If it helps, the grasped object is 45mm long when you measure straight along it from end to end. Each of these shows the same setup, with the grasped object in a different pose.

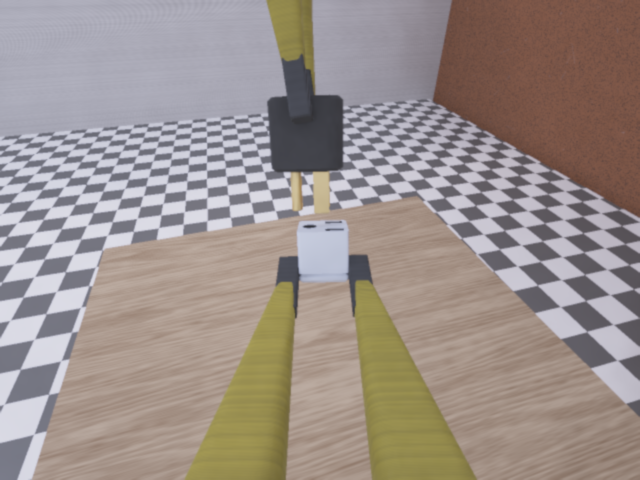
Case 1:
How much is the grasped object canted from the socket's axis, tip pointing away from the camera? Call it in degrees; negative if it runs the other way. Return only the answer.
0

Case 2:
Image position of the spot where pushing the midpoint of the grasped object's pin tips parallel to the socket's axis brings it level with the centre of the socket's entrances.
[311, 227]

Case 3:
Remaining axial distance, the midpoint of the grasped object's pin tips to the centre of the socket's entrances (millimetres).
8 mm

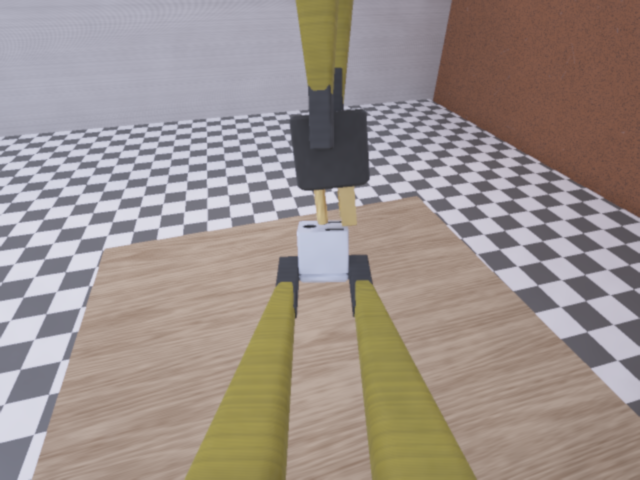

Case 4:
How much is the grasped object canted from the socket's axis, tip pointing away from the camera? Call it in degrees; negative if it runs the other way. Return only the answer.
3

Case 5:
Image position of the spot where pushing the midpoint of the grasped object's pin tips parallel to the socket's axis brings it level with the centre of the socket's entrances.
[336, 228]

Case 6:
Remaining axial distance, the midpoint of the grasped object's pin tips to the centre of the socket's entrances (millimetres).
3 mm

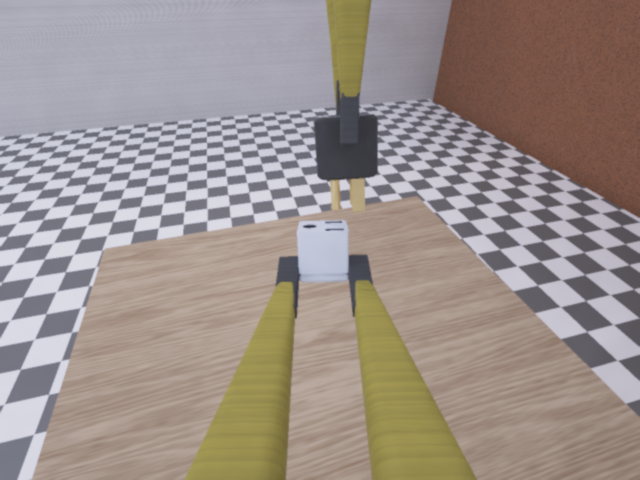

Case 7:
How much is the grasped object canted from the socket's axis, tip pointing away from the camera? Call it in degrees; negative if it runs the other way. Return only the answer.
4

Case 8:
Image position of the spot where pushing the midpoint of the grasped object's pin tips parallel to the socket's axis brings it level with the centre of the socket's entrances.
[347, 213]

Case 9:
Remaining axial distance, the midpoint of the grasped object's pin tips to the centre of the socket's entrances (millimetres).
2 mm

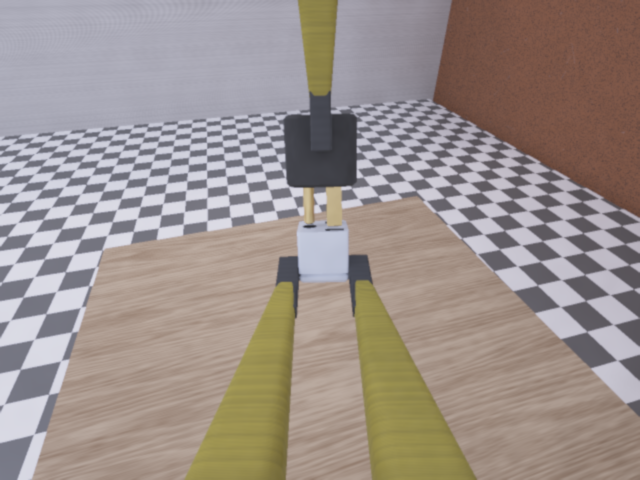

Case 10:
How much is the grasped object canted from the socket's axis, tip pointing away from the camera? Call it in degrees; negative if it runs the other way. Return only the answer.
0

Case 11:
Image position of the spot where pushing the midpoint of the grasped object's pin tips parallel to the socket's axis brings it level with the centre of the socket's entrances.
[322, 226]

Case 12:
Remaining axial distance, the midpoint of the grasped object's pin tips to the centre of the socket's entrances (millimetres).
2 mm
